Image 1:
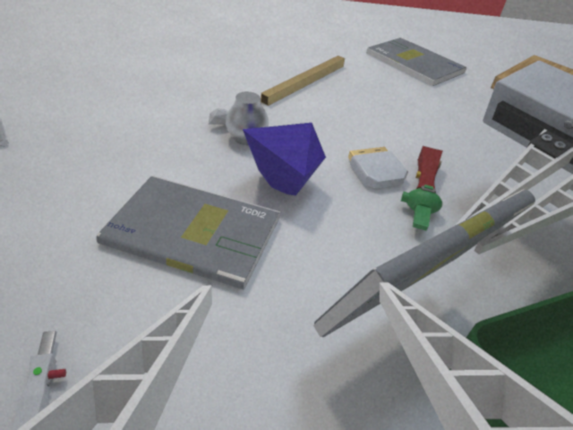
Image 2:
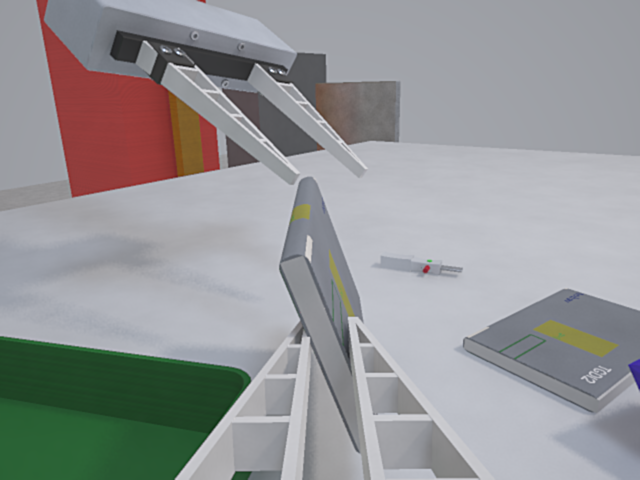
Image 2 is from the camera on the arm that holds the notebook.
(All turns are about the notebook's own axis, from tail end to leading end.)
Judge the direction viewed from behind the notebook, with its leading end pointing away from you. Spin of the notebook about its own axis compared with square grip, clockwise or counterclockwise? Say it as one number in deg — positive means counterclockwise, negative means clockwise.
19

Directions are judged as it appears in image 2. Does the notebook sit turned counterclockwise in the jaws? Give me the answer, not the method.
Yes

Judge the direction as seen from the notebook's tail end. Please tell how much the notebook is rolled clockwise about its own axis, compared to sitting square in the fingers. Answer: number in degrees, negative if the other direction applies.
-19

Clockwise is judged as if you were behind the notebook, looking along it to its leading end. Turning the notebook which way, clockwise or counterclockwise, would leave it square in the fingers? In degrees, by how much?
Clockwise, 19°
